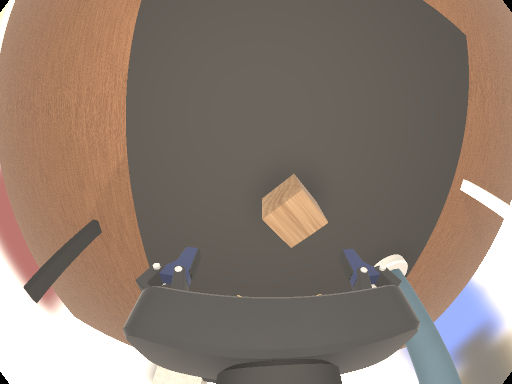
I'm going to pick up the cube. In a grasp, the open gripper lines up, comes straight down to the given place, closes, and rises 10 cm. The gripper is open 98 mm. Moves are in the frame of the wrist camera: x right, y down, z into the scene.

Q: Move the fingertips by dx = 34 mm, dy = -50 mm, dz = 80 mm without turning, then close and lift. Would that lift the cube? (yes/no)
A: no

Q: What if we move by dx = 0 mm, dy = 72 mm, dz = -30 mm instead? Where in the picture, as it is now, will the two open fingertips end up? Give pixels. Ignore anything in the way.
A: (200, 357) and (340, 355)

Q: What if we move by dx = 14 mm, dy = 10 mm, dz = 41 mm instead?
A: (228, 250) and (335, 250)

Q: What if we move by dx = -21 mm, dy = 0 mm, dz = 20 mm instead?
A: (182, 243) and (305, 248)

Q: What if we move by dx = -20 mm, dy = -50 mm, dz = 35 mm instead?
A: (188, 183) and (303, 185)

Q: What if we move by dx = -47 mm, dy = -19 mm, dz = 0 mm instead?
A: (141, 222) and (275, 230)

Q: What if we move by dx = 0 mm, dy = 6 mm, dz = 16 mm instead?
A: (206, 254) and (331, 255)

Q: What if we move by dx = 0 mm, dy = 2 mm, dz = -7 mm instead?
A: (197, 258) and (343, 259)

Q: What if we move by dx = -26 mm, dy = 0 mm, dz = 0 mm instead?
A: (166, 250) and (305, 257)
